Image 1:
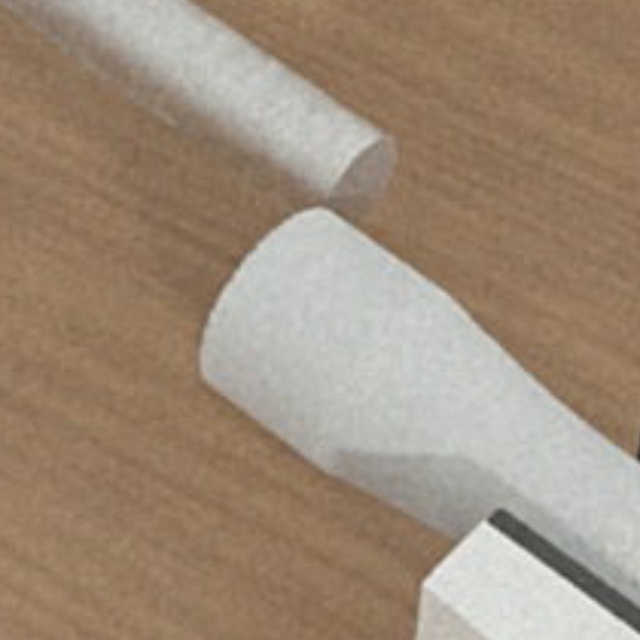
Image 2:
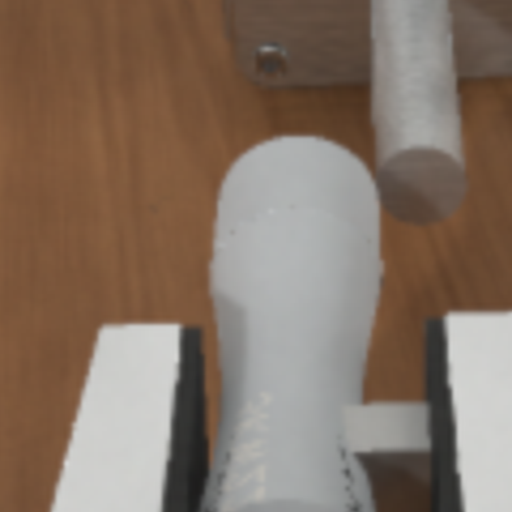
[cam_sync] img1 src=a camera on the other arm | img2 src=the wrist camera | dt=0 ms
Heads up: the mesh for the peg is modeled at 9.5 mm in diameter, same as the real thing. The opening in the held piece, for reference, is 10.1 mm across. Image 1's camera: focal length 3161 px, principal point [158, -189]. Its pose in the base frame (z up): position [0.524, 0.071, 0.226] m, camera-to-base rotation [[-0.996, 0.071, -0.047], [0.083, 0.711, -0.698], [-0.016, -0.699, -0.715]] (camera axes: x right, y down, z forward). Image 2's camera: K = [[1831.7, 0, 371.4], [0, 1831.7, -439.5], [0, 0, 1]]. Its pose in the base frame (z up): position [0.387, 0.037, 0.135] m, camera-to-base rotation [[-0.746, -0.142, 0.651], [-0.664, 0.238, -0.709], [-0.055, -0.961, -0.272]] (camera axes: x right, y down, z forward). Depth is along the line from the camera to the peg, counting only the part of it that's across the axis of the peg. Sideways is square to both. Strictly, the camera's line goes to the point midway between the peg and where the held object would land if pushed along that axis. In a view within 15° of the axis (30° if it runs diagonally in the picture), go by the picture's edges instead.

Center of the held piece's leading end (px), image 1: [267, 295]
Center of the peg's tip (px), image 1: [359, 187]
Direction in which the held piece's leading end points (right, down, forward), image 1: [-0.74, -0.48, 0.48]
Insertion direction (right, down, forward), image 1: [-0.73, -0.48, 0.48]
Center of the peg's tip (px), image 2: [421, 186]
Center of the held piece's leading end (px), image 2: [298, 204]
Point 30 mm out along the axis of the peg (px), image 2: [434, 390]
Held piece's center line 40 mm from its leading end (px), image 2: [287, 500]
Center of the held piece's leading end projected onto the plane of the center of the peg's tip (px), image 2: [299, 197]
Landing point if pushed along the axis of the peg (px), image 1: [255, 286]
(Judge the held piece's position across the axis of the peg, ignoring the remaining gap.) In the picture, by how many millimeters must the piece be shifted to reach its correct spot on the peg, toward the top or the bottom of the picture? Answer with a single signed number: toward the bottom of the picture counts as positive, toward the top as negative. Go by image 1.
-11.3 mm
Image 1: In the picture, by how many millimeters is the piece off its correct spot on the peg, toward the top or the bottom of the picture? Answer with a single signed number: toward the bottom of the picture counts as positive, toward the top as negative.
+11.3 mm
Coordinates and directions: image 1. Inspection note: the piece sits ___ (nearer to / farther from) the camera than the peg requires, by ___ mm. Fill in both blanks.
Nearer to, 5.9 mm
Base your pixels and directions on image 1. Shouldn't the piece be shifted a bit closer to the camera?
No
